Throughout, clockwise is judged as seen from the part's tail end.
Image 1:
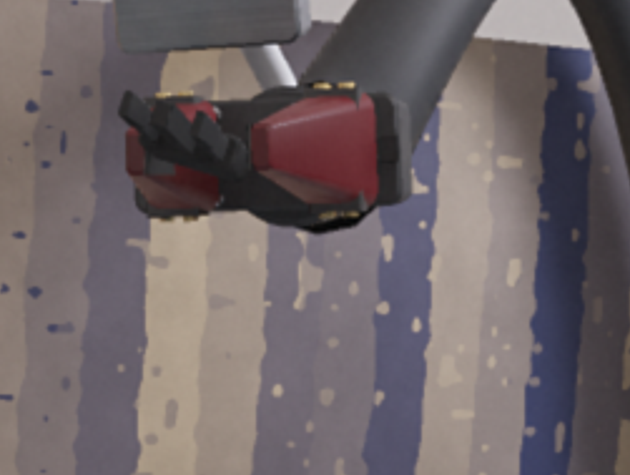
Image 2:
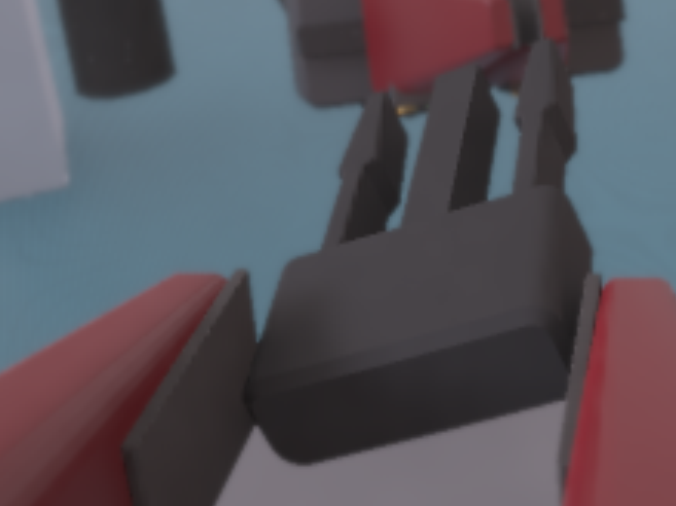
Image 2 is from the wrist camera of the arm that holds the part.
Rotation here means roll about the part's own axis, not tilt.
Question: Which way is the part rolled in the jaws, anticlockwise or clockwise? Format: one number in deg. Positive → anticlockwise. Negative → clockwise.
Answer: 18.0
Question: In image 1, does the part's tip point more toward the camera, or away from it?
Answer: toward
